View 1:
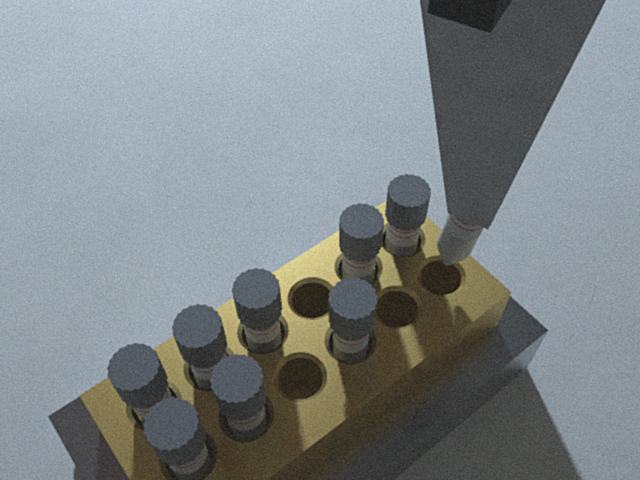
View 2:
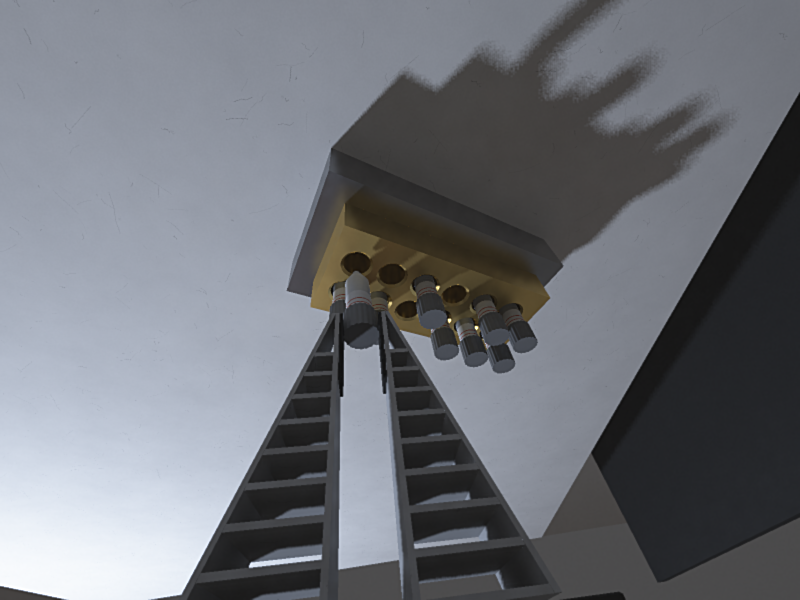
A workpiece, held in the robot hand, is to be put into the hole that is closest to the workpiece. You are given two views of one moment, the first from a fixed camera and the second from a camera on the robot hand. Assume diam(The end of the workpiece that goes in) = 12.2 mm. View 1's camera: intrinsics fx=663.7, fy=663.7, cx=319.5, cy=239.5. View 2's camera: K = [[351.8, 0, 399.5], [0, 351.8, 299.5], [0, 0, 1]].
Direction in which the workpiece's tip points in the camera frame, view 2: [-0.15, -0.59, 0.80]
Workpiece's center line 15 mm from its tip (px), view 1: [457, 240]
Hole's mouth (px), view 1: [441, 275]
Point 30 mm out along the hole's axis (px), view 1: [453, 226]
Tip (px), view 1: [447, 261]
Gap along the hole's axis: 8.6 mm
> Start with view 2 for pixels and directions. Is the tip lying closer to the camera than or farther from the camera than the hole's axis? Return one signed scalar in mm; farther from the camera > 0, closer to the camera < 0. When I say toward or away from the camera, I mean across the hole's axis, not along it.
-0.7
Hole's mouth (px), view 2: [357, 265]
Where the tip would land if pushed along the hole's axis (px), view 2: [355, 264]
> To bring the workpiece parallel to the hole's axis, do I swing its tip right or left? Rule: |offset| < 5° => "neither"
neither
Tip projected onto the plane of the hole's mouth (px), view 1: [443, 274]
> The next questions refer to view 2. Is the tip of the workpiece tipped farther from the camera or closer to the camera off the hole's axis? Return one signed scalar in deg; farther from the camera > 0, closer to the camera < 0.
6
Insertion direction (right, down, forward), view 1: [0.01, 0.59, 0.81]
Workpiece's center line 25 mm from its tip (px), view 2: [358, 300]
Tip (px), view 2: [356, 273]
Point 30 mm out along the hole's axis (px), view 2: [358, 300]
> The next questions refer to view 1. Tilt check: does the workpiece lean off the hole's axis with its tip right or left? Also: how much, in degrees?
5° left
